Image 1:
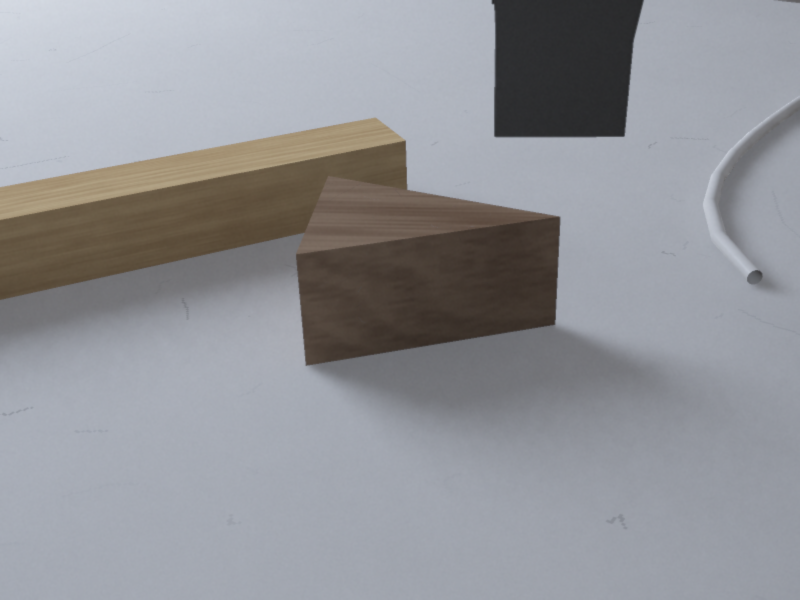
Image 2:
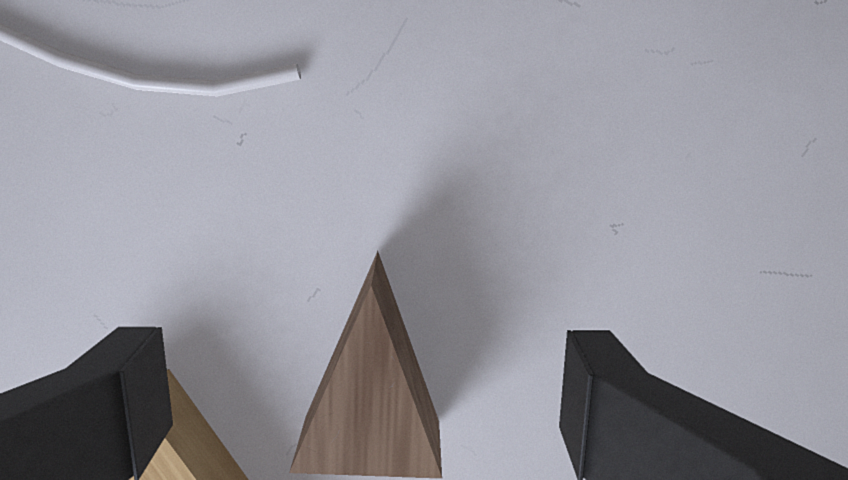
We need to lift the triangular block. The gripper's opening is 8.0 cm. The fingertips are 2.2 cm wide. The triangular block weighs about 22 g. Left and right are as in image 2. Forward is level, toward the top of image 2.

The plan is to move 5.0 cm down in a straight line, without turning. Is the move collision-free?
Yes.
